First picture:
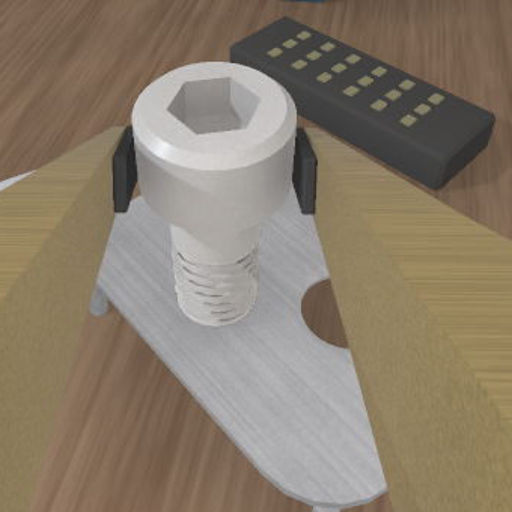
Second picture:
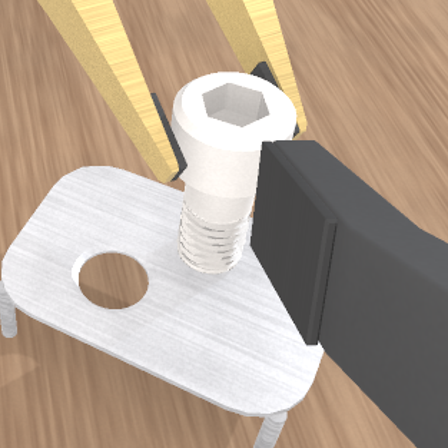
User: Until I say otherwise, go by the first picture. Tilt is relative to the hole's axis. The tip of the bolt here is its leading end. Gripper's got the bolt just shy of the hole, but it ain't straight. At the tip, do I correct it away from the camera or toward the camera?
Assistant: Toward
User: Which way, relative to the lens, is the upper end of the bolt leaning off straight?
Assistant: Toward the lens
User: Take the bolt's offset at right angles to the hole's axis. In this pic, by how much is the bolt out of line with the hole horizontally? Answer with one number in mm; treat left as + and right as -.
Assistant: +30.8 mm
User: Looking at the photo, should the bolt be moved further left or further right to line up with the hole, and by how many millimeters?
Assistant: Further right, 30.8 mm
